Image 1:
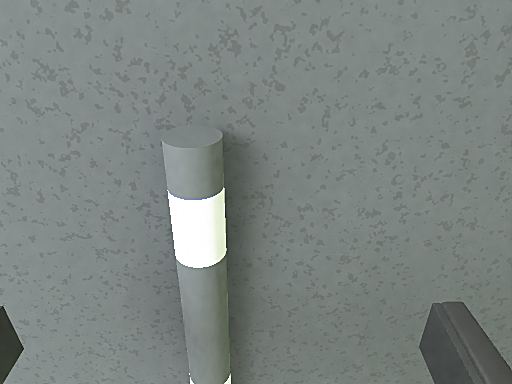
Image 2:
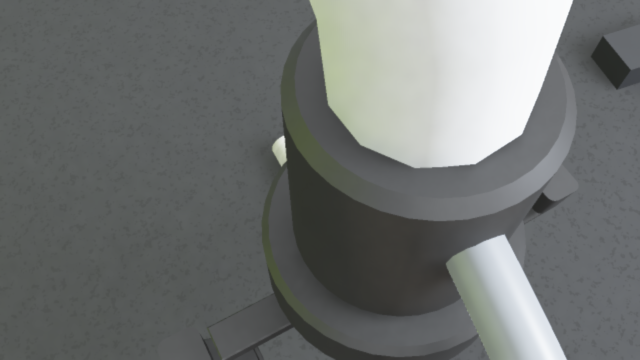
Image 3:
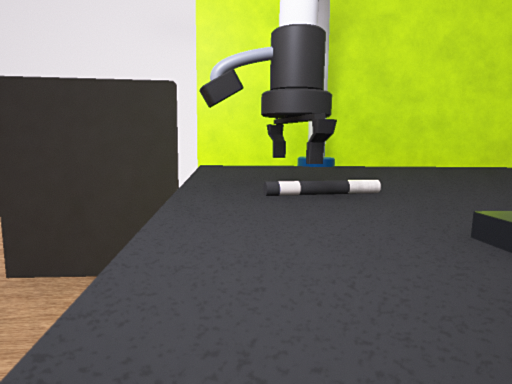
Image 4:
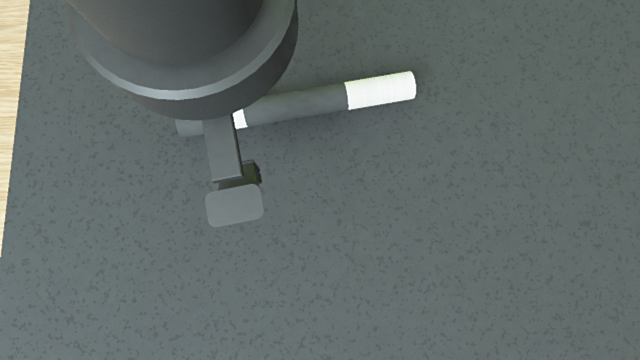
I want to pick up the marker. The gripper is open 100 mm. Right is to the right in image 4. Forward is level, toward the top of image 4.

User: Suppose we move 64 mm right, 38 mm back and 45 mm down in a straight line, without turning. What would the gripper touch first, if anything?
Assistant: The table
